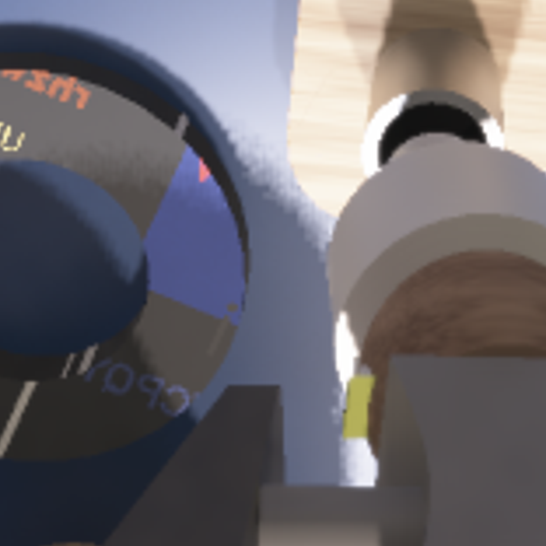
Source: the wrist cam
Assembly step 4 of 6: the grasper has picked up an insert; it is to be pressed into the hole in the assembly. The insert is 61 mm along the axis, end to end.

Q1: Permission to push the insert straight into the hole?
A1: Not yet. Tilt the insert's rear end 8° to the left, pivoting on its tip. Then slide it straight in.
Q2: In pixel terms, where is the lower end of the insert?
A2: x=433, y=176
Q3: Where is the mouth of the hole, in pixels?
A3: x=433, y=154
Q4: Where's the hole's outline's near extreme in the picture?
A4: x=435, y=104
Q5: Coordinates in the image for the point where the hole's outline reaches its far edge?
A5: x=431, y=204
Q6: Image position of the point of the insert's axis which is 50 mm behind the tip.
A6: x=520, y=520
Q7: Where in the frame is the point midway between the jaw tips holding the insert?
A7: x=465, y=442
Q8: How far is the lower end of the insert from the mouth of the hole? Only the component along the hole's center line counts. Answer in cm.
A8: 0.4 cm
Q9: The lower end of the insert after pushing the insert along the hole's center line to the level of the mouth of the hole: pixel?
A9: x=433, y=158
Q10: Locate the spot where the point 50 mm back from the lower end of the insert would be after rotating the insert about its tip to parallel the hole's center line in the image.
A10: x=418, y=524
